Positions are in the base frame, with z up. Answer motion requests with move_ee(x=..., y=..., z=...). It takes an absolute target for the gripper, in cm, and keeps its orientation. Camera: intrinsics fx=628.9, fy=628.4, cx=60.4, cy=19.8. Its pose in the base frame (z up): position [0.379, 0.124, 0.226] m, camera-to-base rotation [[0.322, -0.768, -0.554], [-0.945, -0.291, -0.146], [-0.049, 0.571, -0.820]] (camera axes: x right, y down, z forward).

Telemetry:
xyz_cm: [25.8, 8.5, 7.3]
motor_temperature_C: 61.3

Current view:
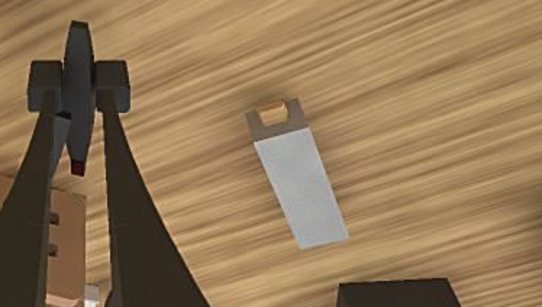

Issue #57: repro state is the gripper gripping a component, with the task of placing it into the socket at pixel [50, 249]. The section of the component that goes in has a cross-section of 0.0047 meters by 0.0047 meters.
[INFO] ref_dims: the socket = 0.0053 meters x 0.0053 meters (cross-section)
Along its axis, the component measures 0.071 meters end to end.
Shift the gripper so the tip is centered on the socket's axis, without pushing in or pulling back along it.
move_ee(x=25.8, y=8.6, z=8.8)
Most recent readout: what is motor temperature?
61.3 C
